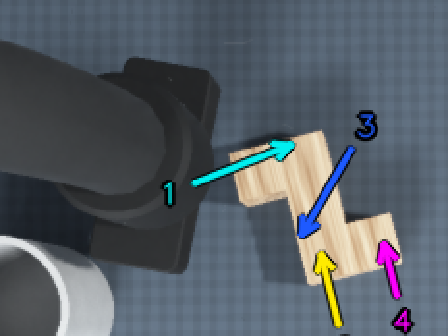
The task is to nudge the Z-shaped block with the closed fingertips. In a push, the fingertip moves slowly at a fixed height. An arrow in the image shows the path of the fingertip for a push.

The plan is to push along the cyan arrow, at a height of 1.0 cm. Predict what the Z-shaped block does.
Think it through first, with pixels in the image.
The push goes from [194, 183] to [290, 145].
In the image, it goes mostly right.
The center of mass is at [317, 209].
The push's line passes above the center of mass.
Pushing right, above the center of mass, turns it clockwise.
Answer: It slides, and turns clockwise by about 30° (seen from above).
